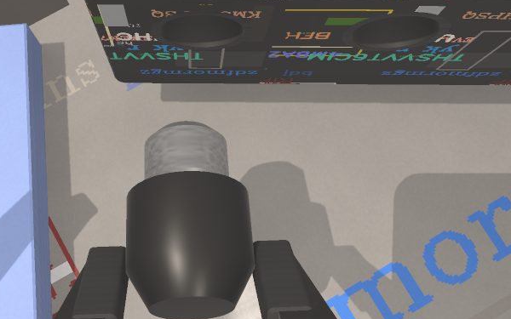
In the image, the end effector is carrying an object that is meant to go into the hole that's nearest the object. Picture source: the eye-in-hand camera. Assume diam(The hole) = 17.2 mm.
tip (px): (185, 136)
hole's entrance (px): (201, 32)
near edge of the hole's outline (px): (202, 14)
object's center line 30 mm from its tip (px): (190, 281)
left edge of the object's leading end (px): (156, 137)
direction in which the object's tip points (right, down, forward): [-0.03, -0.87, 0.49]
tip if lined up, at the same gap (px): (201, 133)
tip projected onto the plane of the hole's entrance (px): (186, 36)
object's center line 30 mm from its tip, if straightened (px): (183, 288)

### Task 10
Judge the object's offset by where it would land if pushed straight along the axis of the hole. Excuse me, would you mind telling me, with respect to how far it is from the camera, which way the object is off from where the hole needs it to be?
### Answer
Too far from the camera

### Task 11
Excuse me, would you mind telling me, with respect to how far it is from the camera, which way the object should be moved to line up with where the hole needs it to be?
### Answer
Nearer the camera

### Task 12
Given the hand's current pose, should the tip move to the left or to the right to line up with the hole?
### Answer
right

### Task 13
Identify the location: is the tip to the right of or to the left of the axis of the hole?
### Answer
left

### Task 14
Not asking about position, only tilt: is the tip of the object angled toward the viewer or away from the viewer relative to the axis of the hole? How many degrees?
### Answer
away, 19°
